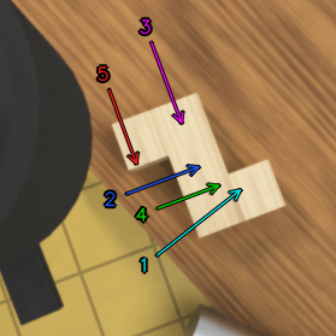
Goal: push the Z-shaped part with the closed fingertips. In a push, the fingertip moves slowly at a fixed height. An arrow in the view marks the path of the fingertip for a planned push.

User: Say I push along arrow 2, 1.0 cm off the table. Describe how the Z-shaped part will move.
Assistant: It slides along with almost no turn.
